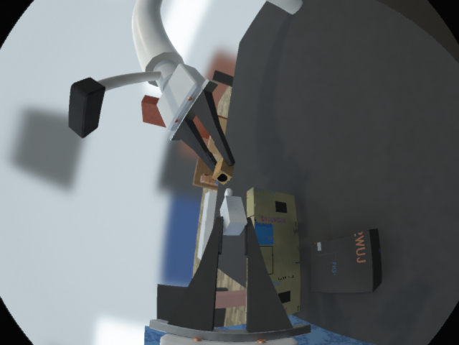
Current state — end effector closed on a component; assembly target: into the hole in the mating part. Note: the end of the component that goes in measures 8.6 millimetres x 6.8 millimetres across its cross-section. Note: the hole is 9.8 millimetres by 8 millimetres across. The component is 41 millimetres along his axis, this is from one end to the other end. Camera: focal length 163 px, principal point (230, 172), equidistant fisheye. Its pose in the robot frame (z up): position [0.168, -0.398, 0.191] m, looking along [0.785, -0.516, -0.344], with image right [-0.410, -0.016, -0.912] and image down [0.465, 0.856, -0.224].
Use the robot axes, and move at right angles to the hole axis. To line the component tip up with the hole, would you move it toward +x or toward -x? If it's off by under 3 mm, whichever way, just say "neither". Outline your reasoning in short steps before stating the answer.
Move to the right ≈ -7.5 mm, along [-0.30, 0.14, -0.95]
Move away from the viewer ≈ -9.2 mm, along [0.92, 0.32, -0.24]
x: -7.5 × -0.3 + -9.2 × 0.92 = -6.2 mm
Final answer: -x
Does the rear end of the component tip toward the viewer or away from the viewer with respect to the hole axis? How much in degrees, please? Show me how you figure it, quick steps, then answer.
Leading end at (227, 190)
30 mm back along its center line: (232, 217)
If it were straight, that would be at (223, 217)
The difference has a component of 1.0 px toward the viewer
At about 0.71 px/mm, that's 1.0 / 0.71 = 1.4 mm
Its rear end leans asin(1.4 / 30) = 3° that way, so its leading end points away from the viewer
Final answer: toward, 3 deg
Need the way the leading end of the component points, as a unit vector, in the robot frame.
[0.38, -0.93, 0.00]
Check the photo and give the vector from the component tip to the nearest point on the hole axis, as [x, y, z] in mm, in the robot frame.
[-6.2, -4.0, 9.3]
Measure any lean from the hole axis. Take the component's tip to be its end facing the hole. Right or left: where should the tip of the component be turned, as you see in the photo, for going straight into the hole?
right
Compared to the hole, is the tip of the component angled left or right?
Left.
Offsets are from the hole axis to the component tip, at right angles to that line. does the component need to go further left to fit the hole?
yes
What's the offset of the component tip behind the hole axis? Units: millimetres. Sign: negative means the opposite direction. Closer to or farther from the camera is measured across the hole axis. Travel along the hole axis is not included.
9.2
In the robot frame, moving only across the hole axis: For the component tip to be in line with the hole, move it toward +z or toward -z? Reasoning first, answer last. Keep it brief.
Move to the right ≈ -7.5 mm, along [-0.30, 0.14, -0.95]
Move away from the viewer ≈ -9.2 mm, along [0.92, 0.32, -0.24]
z: -7.5 × -0.95 + -9.2 × -0.24 = 9.3 mm
Final answer: +z
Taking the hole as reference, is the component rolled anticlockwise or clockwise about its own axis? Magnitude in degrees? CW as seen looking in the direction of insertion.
Hard to tell from this view: probably between 0 deg and 33 deg anticlockwise. I'd look again from closer, or from another side.
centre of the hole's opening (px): (222, 177)
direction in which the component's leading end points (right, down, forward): [-0.14, -0.62, 0.77]
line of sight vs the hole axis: 42 deg
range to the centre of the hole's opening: 14.8 cm
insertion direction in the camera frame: [0.11, -0.63, 0.77]
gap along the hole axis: 6.0 mm
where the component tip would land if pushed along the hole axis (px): (228, 186)
